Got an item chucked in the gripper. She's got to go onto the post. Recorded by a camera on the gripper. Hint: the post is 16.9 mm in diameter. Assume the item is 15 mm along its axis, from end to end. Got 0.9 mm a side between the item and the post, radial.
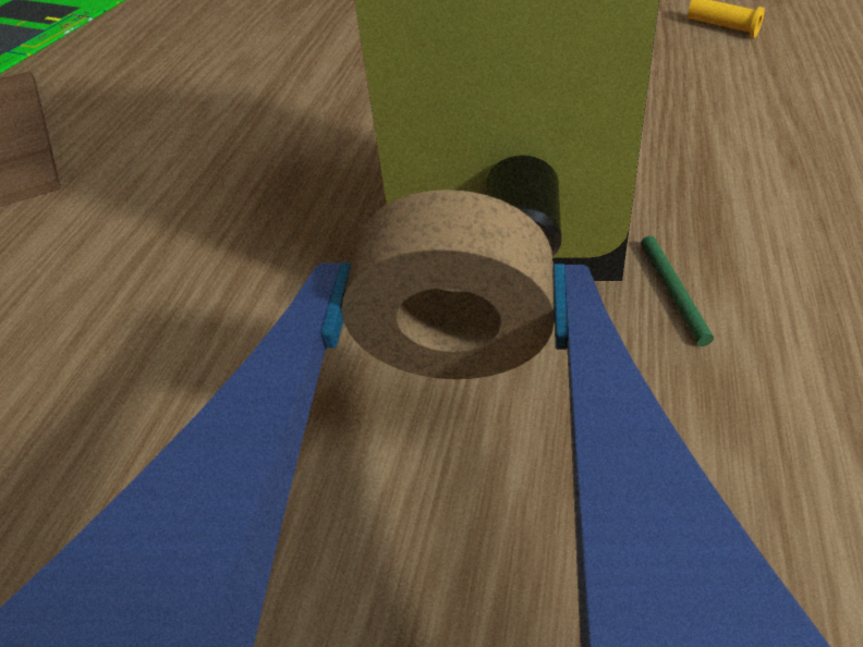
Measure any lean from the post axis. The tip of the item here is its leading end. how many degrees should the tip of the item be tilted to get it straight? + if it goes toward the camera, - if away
-5°

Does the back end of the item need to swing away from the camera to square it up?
No

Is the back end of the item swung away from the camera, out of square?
Yes

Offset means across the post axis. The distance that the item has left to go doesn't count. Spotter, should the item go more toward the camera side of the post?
No

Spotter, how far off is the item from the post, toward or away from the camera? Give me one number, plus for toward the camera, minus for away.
+4.4 mm

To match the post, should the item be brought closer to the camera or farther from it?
Farther

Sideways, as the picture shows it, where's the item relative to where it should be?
Too far left

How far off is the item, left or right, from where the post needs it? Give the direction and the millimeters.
13.2 mm left
